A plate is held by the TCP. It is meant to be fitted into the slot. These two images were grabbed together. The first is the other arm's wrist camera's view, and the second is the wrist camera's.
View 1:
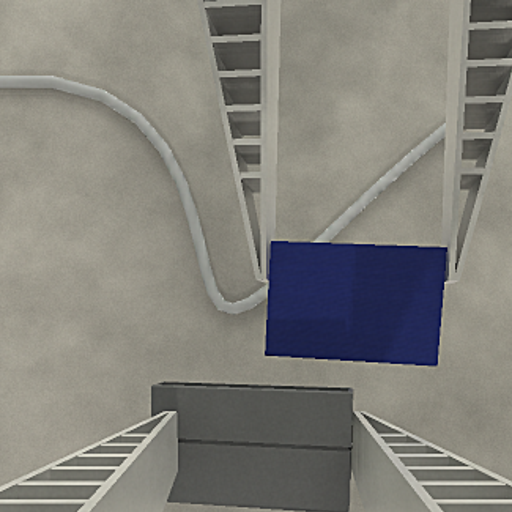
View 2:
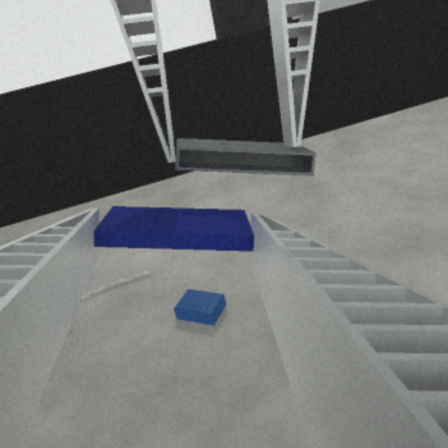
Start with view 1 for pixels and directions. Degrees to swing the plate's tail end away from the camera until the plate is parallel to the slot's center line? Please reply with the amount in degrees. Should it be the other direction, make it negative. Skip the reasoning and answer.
0
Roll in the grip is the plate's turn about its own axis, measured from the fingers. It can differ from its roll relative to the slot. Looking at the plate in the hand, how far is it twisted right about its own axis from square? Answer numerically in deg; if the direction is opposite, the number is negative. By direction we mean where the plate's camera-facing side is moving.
0
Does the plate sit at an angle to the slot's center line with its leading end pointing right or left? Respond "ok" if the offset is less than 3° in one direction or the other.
ok
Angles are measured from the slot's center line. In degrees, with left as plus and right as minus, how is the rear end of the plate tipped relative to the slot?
-2°
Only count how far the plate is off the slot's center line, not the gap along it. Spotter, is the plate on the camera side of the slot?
No
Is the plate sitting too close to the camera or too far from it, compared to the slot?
Too far
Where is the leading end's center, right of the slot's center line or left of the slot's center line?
Right
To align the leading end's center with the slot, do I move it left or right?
Left
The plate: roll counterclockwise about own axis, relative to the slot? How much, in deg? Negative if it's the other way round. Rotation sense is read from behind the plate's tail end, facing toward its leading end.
1
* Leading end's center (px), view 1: (349, 360)
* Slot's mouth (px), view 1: (252, 386)
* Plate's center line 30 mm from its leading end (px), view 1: (356, 262)
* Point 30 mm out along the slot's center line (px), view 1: (253, 279)
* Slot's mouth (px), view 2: (245, 161)
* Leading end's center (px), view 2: (178, 214)
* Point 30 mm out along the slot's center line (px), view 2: (257, 174)
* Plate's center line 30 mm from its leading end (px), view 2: (174, 236)
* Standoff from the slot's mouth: 6.6 mm
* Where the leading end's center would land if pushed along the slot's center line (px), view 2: (178, 210)
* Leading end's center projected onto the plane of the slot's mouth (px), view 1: (348, 381)
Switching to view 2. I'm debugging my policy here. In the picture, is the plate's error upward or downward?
Downward
